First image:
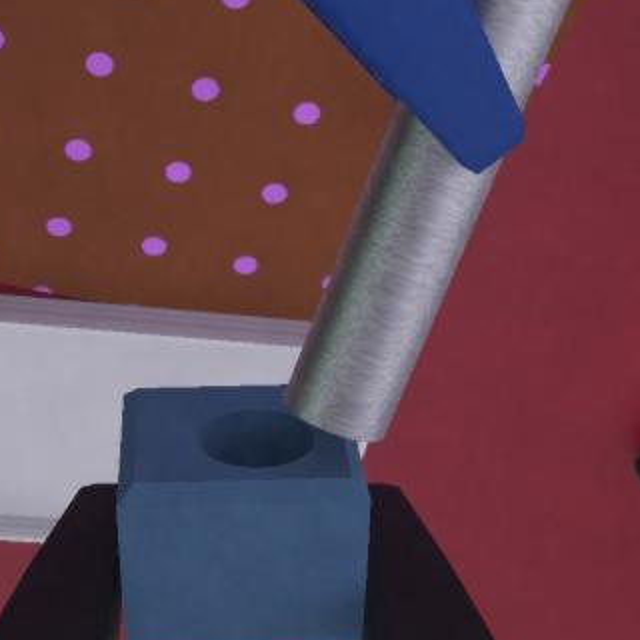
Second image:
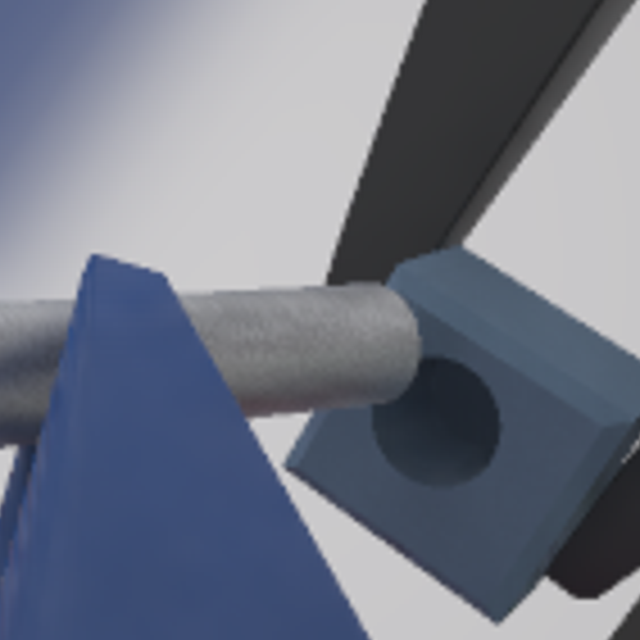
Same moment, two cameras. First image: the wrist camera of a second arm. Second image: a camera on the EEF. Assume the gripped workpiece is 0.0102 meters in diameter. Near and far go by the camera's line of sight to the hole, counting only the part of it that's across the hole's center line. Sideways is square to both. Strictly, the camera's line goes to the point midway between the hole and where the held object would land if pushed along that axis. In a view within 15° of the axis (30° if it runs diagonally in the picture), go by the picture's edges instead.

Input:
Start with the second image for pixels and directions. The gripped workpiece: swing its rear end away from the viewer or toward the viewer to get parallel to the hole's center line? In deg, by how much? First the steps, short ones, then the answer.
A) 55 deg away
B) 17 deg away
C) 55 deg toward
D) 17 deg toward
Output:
Tip at [373, 343]
30 mm back along its center line: [91, 367]
If it were straight, that would be at [214, 410]
The difference has a component of 106.9 px away from the viewer
At about 12.18 px/mm, that's 106.9 / 12.18 = 8.8 mm
Its rear end leans asin(8.8 / 30) = 17° that way, so its tip points toward the viewer
Answer: D

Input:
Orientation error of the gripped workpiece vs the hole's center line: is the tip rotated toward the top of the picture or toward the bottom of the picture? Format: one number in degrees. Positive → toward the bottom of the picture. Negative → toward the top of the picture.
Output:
14

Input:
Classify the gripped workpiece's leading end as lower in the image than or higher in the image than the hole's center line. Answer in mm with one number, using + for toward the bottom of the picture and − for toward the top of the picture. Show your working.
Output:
Tip at [373, 343], hole at [434, 422]
Gap along the axis ≈ 4.5 mm
Pushed straight in, it lands at [392, 335]
Its miss has a component of 96.2 px toward the top of the picture
Scale that way ≈ 11.68 px/mm
Offset = 96.2 / 11.68 = 8.2 mm
Answer: -8.2

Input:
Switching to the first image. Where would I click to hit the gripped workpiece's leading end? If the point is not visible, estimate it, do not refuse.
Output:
[333, 416]

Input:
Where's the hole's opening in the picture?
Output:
[256, 437]

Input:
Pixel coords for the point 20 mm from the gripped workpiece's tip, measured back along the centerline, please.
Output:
[416, 214]

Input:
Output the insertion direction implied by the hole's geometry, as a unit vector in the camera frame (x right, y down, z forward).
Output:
[0.01, 0.84, 0.54]

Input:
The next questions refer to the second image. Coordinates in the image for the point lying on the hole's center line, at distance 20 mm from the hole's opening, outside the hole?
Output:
[347, 473]

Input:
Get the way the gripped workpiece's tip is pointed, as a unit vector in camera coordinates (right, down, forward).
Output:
[0.79, -0.03, 0.62]

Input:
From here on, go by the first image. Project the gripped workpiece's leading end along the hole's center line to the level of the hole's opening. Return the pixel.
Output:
[331, 458]
